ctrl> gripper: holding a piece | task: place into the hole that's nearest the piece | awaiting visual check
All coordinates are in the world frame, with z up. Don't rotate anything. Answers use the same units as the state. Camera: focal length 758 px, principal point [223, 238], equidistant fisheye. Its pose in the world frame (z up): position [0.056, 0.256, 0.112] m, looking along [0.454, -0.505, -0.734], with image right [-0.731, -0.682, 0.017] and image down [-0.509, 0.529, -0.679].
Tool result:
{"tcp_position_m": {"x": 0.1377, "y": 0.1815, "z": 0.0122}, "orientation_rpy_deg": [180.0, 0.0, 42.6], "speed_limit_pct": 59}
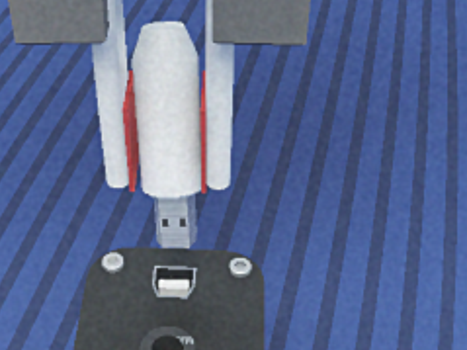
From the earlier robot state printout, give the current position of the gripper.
{"x": 0.1377, "y": 0.1815, "z": 0.0122}
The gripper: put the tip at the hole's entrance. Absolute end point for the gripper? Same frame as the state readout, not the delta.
{"x": 0.1386, "y": 0.1822, "z": -0.0016}
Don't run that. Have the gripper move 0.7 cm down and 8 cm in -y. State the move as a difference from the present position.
{"x": 0.0000, "y": -0.0800, "z": -0.0070}
